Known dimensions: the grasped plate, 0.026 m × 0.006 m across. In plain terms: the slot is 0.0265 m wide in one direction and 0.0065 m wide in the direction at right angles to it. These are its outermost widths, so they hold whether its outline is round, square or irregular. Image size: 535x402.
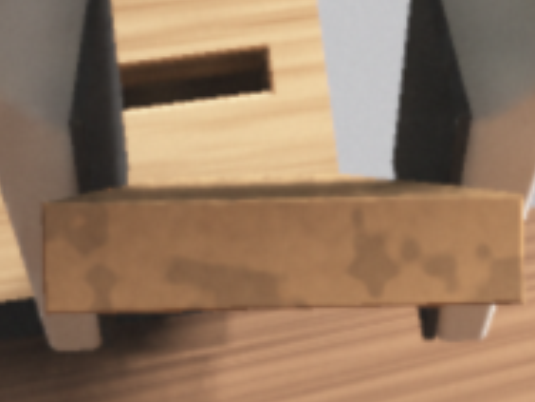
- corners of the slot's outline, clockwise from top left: x=88, y=71, x=265, y=48, x=271, y=91, x=94, y=114
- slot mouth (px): x=179, y=81
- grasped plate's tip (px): x=253, y=196
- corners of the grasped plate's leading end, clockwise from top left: x=161, y=177, x=344, y=174, x=344, y=215, x=162, y=219

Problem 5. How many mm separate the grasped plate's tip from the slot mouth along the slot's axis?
Hard to tell from nearly end-on: probably 0 to 11 mm. A side view would settle it.
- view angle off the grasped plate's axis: 2°

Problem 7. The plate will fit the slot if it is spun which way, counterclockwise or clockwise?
counterclockwise

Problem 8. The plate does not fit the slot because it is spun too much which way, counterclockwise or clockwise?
clockwise
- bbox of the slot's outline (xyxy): [88, 48, 271, 114]
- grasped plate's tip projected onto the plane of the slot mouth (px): x=252, y=195

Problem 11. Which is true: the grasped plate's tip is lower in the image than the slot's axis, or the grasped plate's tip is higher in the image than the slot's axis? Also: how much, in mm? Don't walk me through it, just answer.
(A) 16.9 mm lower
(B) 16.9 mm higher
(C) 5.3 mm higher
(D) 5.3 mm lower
A

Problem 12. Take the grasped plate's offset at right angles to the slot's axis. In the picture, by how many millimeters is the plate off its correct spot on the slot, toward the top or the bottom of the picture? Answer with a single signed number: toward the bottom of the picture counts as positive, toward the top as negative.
+16.9 mm
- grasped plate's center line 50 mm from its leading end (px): x=262, y=212
